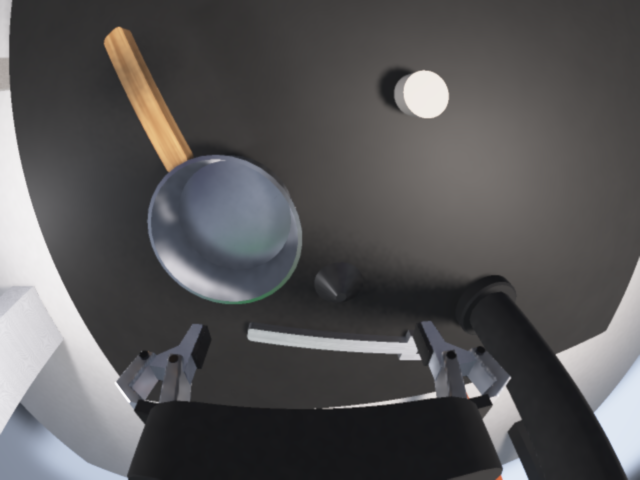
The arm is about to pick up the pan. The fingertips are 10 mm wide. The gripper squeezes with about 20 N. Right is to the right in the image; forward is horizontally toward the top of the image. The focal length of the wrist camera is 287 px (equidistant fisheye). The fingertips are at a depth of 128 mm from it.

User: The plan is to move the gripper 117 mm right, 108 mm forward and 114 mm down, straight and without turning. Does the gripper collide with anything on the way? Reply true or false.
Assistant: false

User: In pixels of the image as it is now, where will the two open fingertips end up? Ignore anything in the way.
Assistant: [402, 98] and [508, 116]

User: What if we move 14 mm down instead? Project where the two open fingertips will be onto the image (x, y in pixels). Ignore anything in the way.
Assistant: [216, 314] and [406, 311]

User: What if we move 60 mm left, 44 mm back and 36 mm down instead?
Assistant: [160, 336] and [296, 344]
